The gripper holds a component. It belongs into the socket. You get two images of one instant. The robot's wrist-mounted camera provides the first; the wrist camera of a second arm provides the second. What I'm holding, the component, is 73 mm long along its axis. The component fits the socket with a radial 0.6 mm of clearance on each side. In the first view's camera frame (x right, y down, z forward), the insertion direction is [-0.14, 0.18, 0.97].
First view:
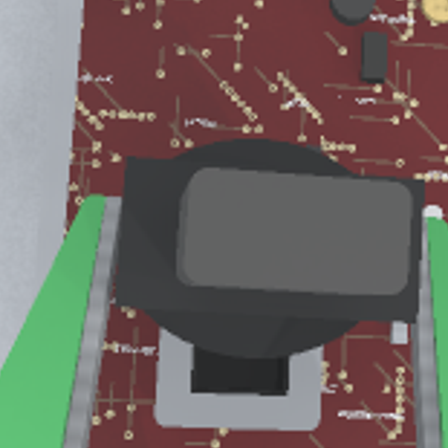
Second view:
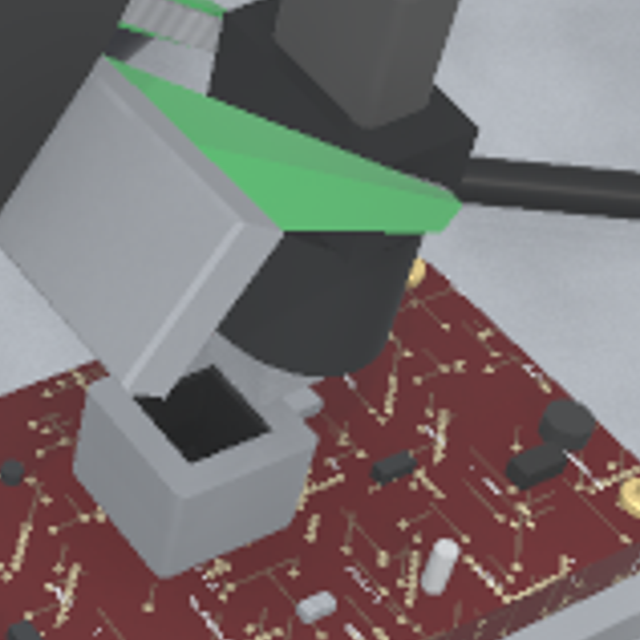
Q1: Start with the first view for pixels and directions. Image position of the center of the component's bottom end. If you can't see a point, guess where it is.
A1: [229, 257]
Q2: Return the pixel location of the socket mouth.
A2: [241, 345]
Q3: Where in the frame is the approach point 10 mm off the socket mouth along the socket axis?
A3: [244, 343]
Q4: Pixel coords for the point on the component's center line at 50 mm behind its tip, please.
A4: [268, 243]
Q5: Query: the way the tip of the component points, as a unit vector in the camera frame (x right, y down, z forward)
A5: [-0.19, 0.11, 0.98]
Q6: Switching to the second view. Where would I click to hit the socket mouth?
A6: [202, 413]
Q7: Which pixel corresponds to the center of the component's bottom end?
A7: [265, 367]
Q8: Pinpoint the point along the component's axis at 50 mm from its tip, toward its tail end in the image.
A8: [340, 100]
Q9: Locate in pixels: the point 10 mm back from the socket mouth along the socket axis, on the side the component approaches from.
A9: [215, 362]
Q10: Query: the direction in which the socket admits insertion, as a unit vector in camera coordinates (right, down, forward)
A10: [-0.04, 0.67, 0.74]
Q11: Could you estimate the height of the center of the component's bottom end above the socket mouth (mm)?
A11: 1 mm
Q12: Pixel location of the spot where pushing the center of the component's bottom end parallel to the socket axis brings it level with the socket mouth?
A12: [264, 372]
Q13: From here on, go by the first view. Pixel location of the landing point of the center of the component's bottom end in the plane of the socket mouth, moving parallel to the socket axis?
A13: [229, 258]
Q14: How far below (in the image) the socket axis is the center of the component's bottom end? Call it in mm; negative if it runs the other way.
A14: -13
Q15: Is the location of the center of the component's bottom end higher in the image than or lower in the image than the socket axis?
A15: Higher
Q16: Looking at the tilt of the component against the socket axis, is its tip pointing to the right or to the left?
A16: Left
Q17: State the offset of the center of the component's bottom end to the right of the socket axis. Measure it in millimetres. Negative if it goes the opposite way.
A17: -2
